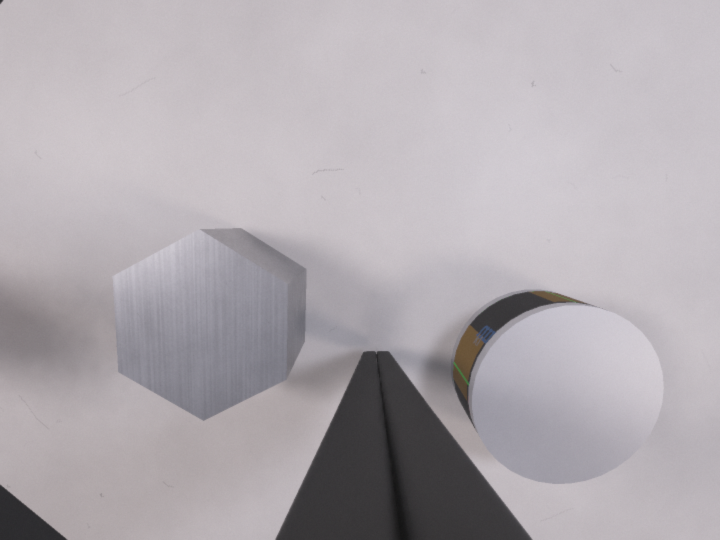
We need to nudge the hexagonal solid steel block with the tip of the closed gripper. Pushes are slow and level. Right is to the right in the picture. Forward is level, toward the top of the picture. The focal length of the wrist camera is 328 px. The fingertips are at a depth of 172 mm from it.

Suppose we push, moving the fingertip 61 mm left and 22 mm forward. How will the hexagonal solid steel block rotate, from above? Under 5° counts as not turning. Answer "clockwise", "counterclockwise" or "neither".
neither

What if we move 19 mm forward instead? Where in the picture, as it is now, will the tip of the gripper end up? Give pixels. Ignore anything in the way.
(376, 319)

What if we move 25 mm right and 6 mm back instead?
(423, 366)
